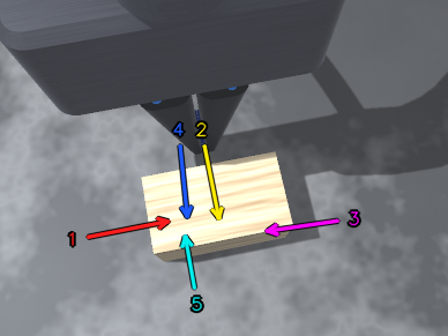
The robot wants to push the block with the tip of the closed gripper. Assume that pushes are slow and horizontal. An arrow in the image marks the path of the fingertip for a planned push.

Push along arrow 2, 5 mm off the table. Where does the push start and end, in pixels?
From (204, 146) to (218, 218)

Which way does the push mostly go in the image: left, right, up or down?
down

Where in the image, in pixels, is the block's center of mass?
(217, 209)

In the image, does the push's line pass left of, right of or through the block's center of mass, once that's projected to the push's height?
Through it

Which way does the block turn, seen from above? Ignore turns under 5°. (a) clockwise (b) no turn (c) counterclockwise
b
